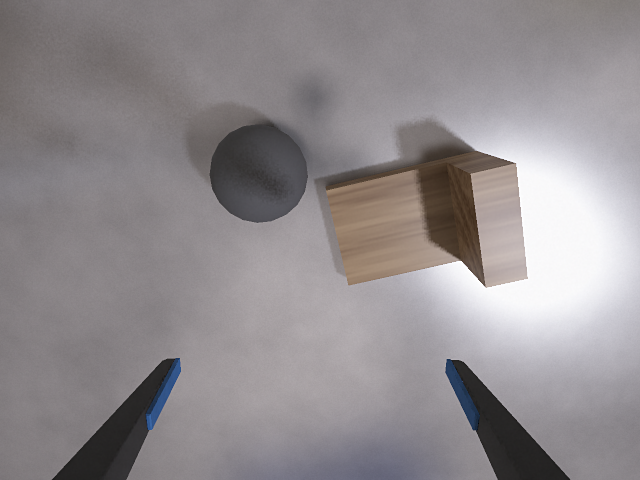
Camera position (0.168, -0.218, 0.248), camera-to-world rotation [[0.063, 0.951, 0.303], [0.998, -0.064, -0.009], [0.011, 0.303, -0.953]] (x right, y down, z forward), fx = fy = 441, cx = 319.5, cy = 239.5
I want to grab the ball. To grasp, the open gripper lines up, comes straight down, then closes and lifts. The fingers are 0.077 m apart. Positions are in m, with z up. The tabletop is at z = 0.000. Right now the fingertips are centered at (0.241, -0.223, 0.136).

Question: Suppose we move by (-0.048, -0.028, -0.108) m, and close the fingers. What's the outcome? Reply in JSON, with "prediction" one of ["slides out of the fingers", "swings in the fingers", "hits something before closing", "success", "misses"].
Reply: {"prediction": "success"}
